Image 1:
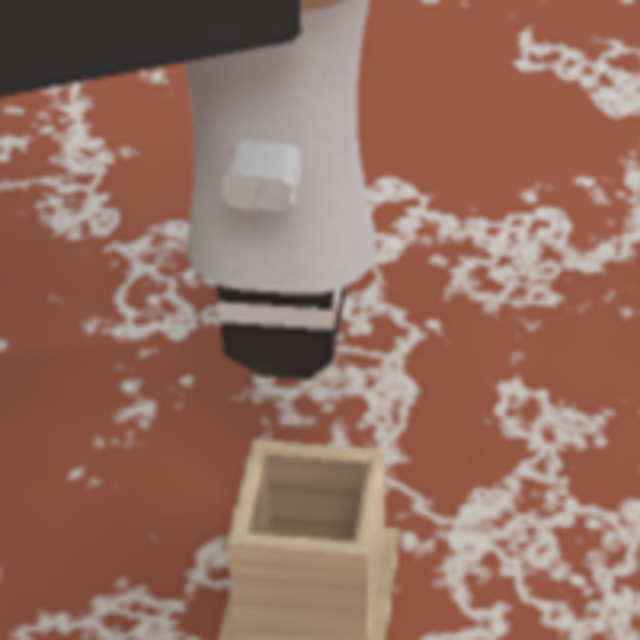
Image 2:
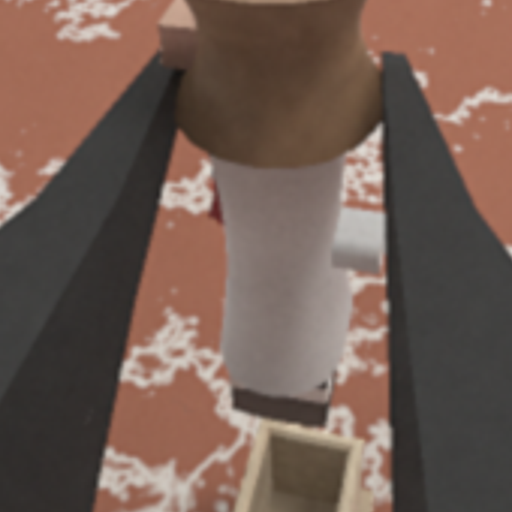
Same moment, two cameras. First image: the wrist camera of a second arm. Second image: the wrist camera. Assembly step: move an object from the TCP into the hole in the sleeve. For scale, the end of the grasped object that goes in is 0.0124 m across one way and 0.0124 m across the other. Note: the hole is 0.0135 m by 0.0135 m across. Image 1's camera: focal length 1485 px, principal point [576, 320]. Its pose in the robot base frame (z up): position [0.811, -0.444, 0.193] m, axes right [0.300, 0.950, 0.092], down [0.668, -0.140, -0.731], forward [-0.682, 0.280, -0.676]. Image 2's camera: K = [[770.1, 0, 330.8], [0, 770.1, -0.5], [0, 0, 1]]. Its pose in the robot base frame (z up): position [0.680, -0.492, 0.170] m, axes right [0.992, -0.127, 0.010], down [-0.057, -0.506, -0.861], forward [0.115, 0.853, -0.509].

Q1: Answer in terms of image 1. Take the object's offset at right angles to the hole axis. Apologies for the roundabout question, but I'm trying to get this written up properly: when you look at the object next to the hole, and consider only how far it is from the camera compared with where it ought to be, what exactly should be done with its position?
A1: Move it closer to the camera

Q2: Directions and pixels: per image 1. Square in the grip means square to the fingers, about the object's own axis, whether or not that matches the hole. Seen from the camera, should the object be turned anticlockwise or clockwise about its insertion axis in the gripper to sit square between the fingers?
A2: Anticlockwise

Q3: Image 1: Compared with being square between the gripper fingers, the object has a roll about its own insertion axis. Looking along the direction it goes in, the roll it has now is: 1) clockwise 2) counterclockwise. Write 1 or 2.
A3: 1

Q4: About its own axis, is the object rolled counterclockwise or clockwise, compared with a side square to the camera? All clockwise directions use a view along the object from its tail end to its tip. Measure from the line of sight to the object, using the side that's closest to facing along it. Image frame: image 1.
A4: clockwise
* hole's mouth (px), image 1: [308, 493]
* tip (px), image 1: [288, 361]
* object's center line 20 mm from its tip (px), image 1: [281, 231]
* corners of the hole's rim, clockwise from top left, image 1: [265, 450], [367, 458], [353, 538], [246, 530]
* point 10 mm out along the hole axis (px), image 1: [306, 441]
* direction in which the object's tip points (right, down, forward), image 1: [-0.09, 0.73, 0.68]
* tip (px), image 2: [290, 403]
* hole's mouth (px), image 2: [299, 482]
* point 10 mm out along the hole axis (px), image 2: [298, 445]
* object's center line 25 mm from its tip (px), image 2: [287, 282]
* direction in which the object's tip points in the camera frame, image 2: [-0.01, 0.86, 0.51]
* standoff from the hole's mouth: 23.2 mm
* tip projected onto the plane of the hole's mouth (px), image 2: [293, 492]
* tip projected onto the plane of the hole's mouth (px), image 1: [295, 489]
